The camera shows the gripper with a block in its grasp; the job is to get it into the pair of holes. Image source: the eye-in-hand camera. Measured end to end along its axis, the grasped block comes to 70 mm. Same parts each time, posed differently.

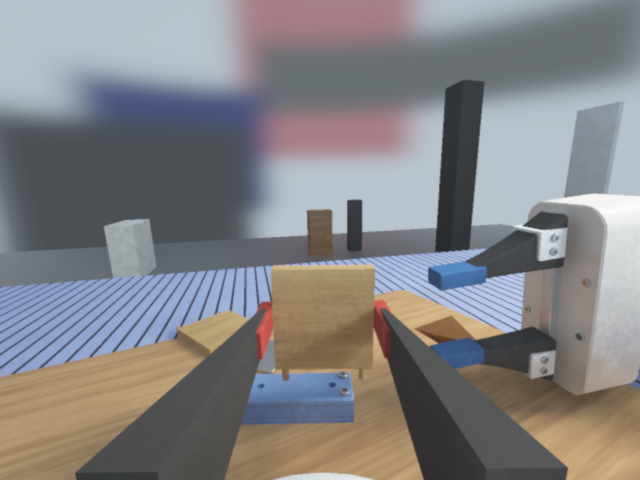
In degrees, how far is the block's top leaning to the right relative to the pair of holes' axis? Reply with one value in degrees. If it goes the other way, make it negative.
0.5
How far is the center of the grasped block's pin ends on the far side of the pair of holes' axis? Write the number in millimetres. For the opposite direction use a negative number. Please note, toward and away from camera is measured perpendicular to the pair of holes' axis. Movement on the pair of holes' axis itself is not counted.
-10.3
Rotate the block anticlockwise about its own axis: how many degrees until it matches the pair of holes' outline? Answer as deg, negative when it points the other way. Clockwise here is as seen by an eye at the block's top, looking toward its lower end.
0.0
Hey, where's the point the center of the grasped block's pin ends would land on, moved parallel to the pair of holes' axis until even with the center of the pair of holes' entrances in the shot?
(324, 394)

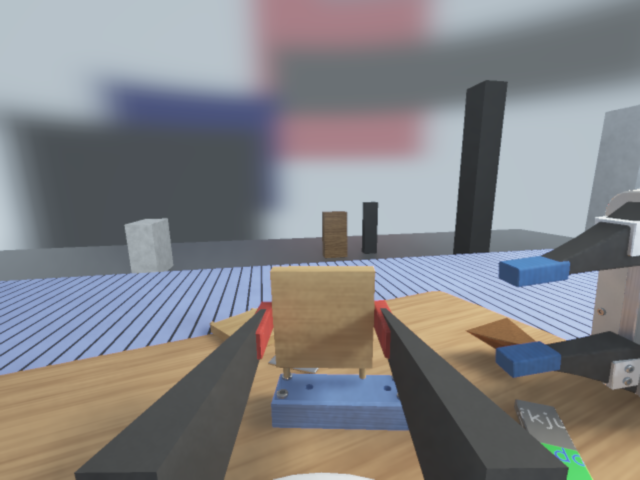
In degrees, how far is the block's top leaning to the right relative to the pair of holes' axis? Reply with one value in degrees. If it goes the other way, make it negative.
-0.2
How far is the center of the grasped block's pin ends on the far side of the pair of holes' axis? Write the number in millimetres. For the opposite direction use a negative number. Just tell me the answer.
6.2
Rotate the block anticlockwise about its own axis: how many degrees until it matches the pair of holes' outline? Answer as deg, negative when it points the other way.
-0.1
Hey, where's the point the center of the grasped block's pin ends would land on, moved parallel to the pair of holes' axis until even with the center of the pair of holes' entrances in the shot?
(324, 380)

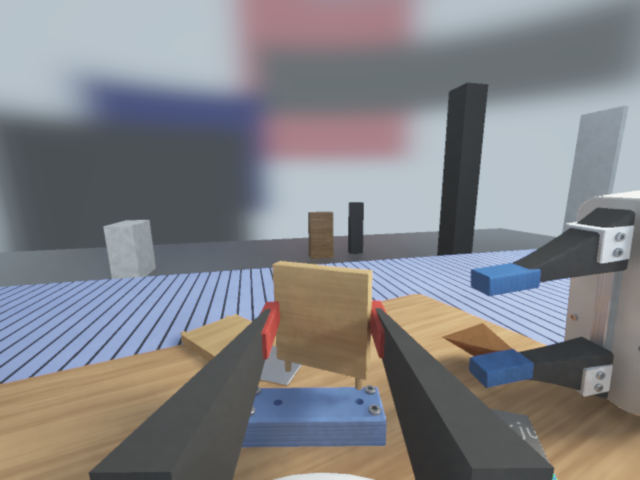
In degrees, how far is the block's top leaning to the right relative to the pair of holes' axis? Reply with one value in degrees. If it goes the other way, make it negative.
0.0
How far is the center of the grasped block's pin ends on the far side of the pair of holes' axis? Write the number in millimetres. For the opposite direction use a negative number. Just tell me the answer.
12.7
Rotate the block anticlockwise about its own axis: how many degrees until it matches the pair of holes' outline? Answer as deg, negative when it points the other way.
22.9
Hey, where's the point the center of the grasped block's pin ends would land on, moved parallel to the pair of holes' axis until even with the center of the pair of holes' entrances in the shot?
(321, 387)

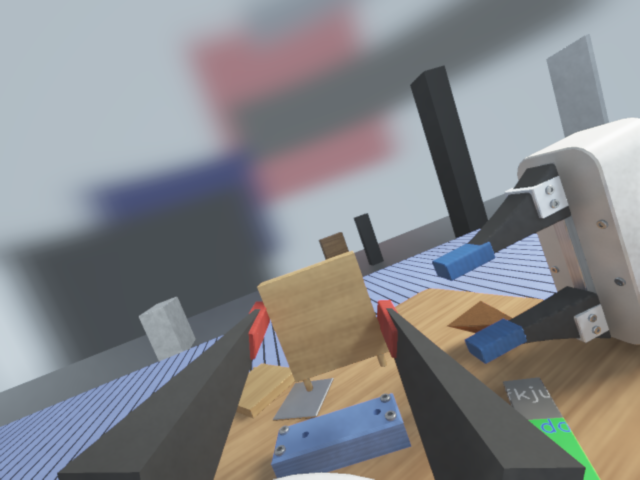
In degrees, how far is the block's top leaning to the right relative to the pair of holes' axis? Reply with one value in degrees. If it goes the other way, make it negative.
-0.3
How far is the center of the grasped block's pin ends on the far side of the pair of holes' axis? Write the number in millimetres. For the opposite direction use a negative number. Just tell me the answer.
-2.4
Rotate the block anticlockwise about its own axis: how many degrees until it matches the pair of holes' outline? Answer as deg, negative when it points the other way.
0.0
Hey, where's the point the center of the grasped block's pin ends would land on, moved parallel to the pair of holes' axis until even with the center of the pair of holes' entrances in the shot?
(361, 417)

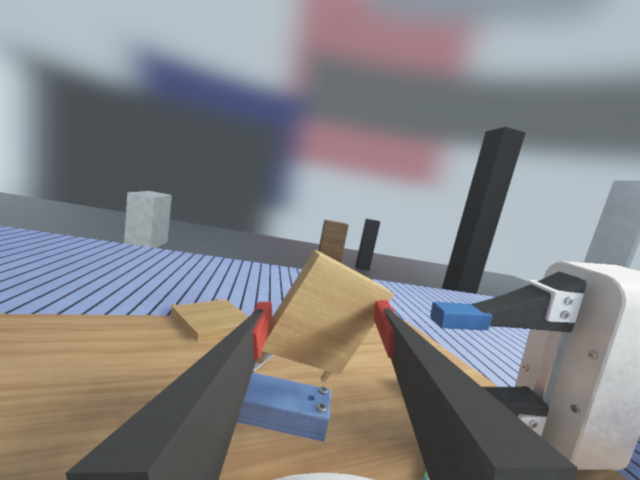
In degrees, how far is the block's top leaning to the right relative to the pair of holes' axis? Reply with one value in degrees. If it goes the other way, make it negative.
21.1
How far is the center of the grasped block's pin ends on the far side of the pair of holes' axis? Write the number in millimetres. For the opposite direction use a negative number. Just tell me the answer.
-7.9
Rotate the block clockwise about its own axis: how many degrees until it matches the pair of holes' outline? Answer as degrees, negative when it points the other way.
27.3
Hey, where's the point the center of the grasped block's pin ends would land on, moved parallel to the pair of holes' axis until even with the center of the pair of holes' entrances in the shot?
(286, 400)

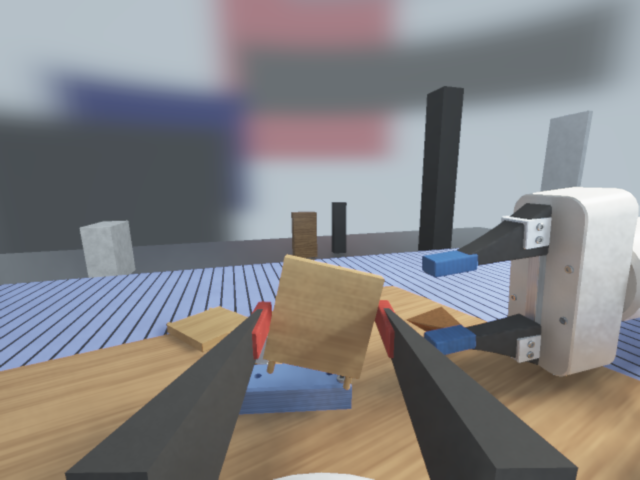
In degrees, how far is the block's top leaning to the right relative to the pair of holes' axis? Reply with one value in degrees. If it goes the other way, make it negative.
13.9
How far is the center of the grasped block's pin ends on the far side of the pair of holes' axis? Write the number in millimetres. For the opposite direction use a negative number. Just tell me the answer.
-16.5
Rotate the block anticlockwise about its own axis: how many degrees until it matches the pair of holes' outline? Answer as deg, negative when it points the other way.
3.0
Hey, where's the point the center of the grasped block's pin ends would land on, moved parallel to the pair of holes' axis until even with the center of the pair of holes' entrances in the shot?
(308, 390)
